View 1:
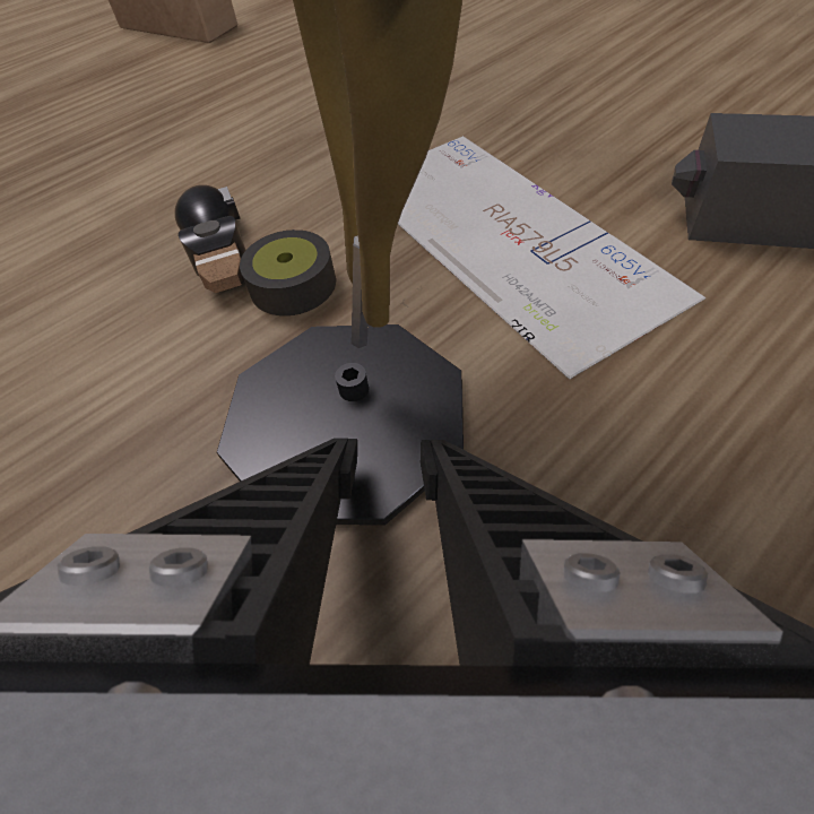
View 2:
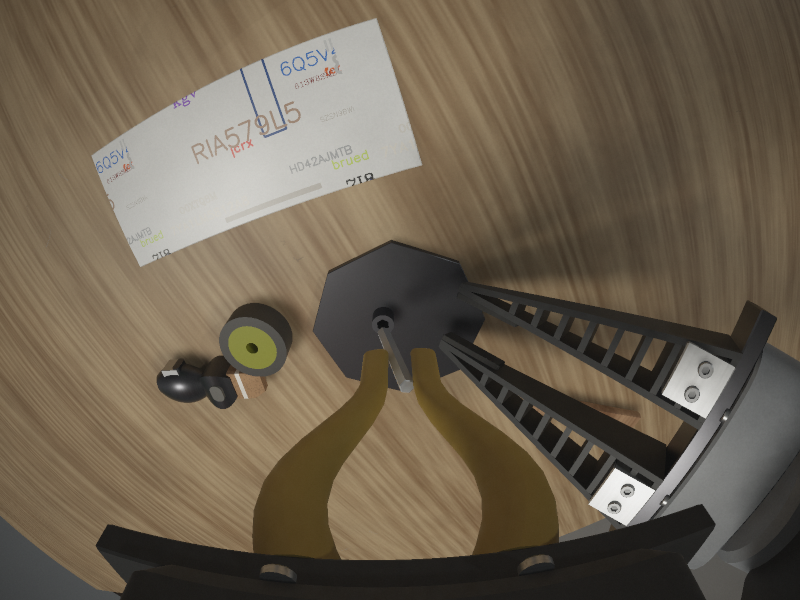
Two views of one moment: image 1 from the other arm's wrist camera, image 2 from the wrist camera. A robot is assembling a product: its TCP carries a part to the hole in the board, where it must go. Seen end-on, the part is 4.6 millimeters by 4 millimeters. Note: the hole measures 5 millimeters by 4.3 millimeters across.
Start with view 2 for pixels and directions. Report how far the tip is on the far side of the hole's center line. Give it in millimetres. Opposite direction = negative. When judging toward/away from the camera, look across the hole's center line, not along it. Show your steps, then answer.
View 2: tip at (383, 332), hole at (382, 324)
View 1: tip at (359, 341), hole at (350, 374)
Let g be the gap along the axis, d the offset away from view 2's camera, and s the offset to the right in view 2
s ≈ 0.4 mm
In view 2 it looks 2.7 mm out along the axis: 0.52 g + 0.85 d = 2.7
In view 1 it looks 7.6 mm out along the axis: 0.66 g + 0.02 d - 0.75 s = 7.6
Solving: g = 12.1 mm, d = -4.2 mm
So: -4.2
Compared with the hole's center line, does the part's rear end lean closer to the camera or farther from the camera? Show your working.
Tip at (383, 332)
30 mm back along its center line: (402, 376)
If it were straight, that would be at (381, 389)
The difference has a component of 11.0 px closer to the camera
At about 2.7 px/mm, that's 11.0 / 2.7 = 4.1 mm
Its rear end leans asin(4.1 / 30) = 8° that way, so its tip points farther from the camera
So: Closer
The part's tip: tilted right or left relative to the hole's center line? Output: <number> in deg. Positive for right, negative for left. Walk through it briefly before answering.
Tip at (383, 332)
30 mm back along its center line: (402, 376)
If it were straight, that would be at (381, 389)
The difference has a component of 20.8 px right
At about 3.54 px/mm, that's 20.8 / 3.54 = 5.9 mm
Its rear end leans asin(5.9 / 30) = 11° that way, so its tip points left
So: -11
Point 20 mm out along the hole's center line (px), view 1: (337, 320)
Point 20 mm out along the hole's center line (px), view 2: (381, 356)
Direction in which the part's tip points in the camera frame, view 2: [-0.22, -0.34, 0.91]
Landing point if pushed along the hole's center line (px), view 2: (384, 315)
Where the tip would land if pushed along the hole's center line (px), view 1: (365, 372)
